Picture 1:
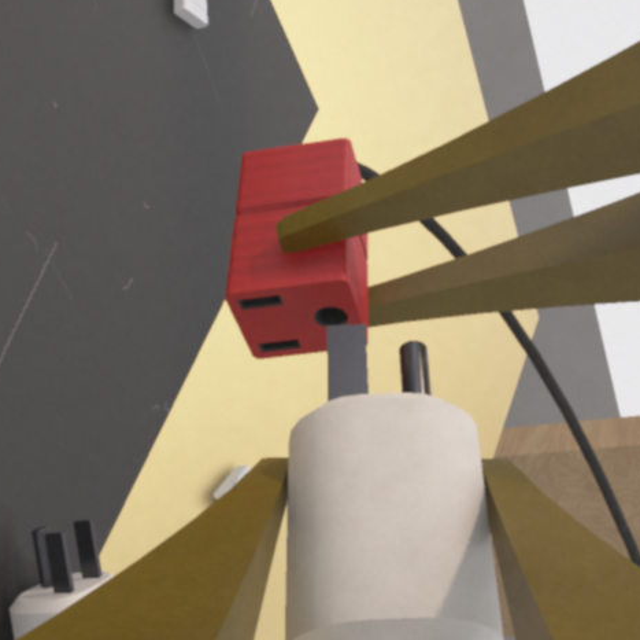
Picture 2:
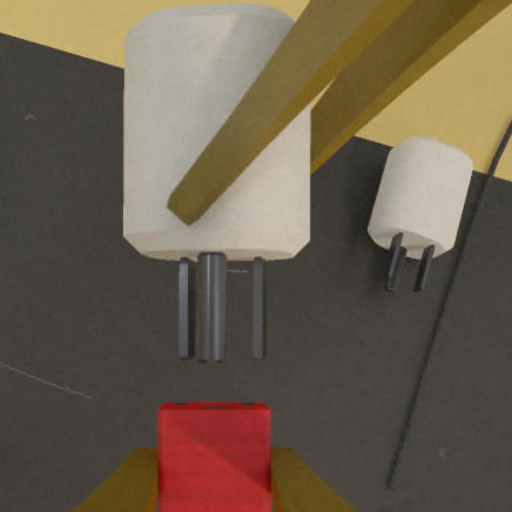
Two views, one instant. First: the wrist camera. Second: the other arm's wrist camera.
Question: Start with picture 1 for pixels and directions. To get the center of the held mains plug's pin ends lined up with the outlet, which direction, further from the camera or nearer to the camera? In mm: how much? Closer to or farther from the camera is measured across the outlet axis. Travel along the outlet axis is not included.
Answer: 3.9 mm further

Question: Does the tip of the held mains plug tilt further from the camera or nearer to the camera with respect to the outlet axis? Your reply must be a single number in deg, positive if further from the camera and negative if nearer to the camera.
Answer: +1

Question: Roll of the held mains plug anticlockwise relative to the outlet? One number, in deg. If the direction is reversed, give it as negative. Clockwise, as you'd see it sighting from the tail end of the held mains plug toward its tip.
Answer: -10

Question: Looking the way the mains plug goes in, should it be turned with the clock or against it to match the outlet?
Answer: Against it

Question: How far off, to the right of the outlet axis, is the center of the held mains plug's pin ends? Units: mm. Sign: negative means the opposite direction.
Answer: +13.8

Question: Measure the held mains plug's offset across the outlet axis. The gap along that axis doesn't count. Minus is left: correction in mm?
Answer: -13.8 mm

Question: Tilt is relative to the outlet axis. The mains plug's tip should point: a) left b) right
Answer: b

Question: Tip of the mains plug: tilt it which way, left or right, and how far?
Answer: 2° to the right

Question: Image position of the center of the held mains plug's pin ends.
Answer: [378, 348]

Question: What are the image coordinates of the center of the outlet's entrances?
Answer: [298, 321]

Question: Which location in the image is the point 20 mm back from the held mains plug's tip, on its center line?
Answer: [383, 451]

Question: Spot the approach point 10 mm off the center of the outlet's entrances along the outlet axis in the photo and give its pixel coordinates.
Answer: [295, 368]

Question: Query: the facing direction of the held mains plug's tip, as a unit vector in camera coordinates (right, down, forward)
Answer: [-0.04, -0.76, 0.65]

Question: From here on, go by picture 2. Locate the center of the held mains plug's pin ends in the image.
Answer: [218, 360]

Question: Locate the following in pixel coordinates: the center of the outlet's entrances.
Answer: [214, 405]

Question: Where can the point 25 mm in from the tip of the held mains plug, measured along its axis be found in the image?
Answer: [218, 210]

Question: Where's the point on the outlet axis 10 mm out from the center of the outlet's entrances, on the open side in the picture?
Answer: [214, 351]

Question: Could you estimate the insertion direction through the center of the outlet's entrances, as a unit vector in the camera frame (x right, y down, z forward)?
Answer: [0.00, 1.00, -0.05]

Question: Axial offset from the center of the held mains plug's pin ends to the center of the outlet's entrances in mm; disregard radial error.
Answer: 8.3 mm

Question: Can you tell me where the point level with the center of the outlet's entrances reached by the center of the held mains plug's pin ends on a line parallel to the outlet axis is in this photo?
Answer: [218, 411]

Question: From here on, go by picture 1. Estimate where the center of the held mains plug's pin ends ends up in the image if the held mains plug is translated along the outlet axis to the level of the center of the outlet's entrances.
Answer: [377, 309]

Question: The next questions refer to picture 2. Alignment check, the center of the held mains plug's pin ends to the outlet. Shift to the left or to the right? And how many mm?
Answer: 0.6 mm left

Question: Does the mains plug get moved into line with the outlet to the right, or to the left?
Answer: left
